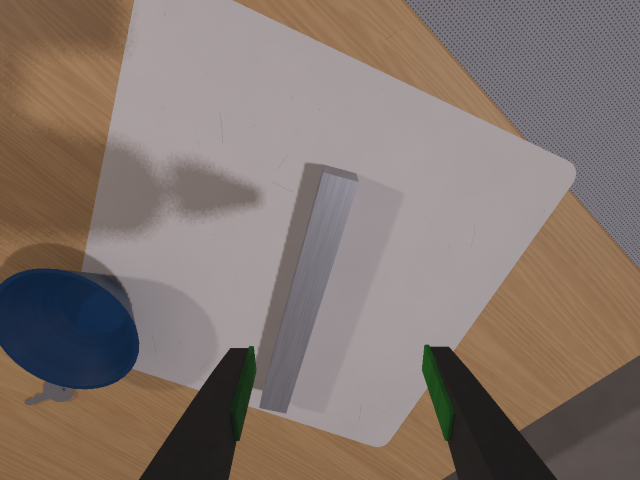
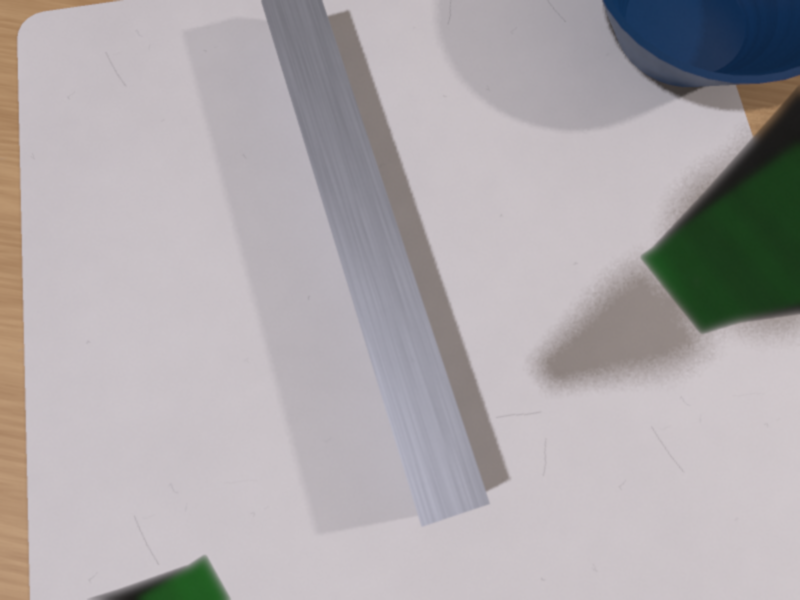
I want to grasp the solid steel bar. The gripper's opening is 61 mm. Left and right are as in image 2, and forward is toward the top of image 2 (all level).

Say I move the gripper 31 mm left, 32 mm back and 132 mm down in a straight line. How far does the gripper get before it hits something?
All the way
